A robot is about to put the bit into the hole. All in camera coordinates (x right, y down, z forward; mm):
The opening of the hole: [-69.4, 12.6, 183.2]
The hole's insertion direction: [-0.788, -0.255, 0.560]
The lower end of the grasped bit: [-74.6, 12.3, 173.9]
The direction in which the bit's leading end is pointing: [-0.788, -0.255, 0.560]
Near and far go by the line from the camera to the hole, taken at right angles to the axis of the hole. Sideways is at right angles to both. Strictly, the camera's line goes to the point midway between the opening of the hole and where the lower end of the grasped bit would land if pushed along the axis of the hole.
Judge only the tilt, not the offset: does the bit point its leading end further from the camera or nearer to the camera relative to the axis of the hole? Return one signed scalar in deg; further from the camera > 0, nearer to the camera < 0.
0.0

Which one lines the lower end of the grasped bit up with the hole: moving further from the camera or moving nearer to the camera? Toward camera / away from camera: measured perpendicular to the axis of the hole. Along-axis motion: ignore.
further

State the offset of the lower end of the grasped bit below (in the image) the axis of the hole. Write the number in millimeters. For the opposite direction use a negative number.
4
